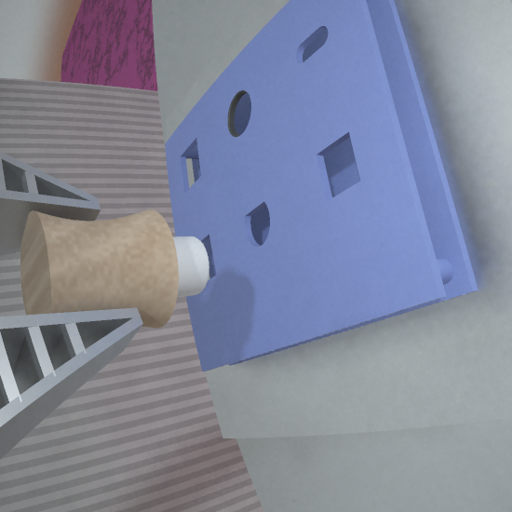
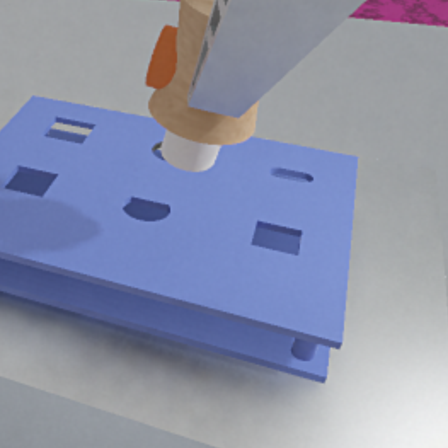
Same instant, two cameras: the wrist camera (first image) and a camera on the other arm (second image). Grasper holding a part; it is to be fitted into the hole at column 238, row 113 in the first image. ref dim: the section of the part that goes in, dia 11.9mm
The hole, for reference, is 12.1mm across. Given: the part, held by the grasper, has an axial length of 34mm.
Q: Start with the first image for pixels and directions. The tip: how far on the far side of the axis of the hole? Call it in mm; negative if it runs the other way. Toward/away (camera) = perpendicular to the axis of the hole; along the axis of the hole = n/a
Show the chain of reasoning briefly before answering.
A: The first image: tip at (194, 265), hole at (238, 113)
The second image: tip at (186, 156), hole at (174, 151)
Let g be the gap along the axis, d the offset away from the first image's camera, and s the offset downward in the first image
s ≈ 35.4 mm
In the first image it looks 5.1 mm out along the axis: 0.87 g + 0.48 d - 0.07 s = 5.1
In the second image it looks 2.9 mm across the axis (right is positive): -0.83 d - 0.56 s = 2.9
Solving: g = 23.8 mm, d = -27.4 mm
=> -27.4
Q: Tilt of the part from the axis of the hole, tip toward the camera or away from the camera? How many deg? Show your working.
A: If it were straight, the part would be seen about 65° from end-on
It's seen about 57° from end-on
Its back end leans 65 - 57 = 8° toward the camera, so its tip points away from the camera
=> away, 8°
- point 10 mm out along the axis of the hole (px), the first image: (206, 109)
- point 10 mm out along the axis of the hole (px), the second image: (179, 119)
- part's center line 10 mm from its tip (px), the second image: (200, 116)
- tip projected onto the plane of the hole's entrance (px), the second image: (170, 242)
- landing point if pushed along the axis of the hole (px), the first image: (286, 258)
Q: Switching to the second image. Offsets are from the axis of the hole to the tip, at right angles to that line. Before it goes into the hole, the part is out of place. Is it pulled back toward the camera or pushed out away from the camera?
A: Pulled back
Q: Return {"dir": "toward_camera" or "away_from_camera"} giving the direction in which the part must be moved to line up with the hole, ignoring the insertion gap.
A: {"dir": "away_from_camera"}
